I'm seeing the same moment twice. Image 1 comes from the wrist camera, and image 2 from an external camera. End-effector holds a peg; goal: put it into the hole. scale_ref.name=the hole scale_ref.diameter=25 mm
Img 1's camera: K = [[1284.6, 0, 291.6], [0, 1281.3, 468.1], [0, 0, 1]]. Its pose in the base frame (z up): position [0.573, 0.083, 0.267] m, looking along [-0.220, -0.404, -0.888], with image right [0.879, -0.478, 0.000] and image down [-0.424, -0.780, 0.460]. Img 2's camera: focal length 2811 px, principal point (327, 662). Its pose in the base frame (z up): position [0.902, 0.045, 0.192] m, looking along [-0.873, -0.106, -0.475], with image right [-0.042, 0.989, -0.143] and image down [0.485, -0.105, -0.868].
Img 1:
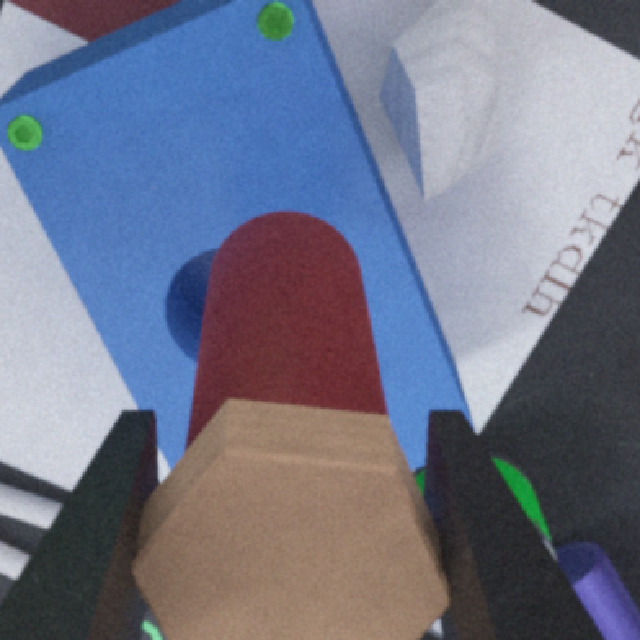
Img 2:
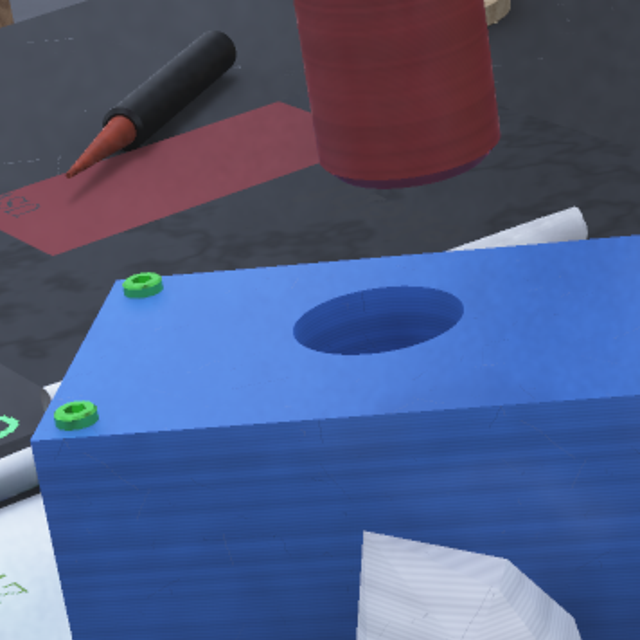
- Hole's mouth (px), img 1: (231, 311)
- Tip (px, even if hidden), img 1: (285, 281)
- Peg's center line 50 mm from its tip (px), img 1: (288, 411)
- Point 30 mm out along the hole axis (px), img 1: (223, 374)
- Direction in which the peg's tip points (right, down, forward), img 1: [-0.01, -0.46, 0.89]
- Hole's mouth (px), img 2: (378, 319)
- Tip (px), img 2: (411, 160)
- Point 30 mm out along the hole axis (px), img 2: (349, 119)
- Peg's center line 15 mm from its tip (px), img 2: (396, 52)
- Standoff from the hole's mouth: 28.6 mm
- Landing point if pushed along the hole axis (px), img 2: (438, 357)
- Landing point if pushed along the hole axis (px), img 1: (286, 229)
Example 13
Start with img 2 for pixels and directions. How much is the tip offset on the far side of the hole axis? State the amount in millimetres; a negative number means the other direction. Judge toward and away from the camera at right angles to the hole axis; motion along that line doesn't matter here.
-17.1
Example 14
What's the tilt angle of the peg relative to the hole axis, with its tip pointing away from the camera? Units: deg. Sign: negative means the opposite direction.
0.6
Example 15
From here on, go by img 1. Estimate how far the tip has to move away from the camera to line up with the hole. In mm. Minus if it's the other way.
16.4
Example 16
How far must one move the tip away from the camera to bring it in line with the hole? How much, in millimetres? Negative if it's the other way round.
16.4
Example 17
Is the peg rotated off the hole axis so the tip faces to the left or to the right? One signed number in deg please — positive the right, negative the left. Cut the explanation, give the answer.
-0.7
